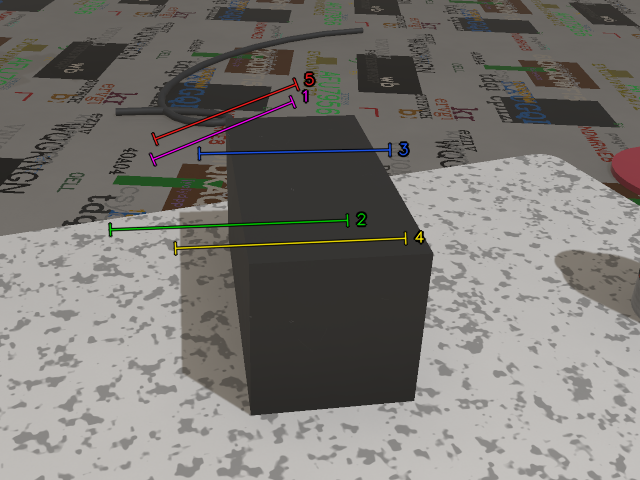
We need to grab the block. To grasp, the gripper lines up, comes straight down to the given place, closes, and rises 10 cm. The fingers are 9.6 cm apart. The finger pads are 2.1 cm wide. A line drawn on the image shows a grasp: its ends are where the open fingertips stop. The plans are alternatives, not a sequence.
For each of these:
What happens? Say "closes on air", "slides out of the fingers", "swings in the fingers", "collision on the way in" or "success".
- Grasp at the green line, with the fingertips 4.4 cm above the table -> collision on the way in
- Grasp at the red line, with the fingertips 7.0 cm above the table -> closes on air
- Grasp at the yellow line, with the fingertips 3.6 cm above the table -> success
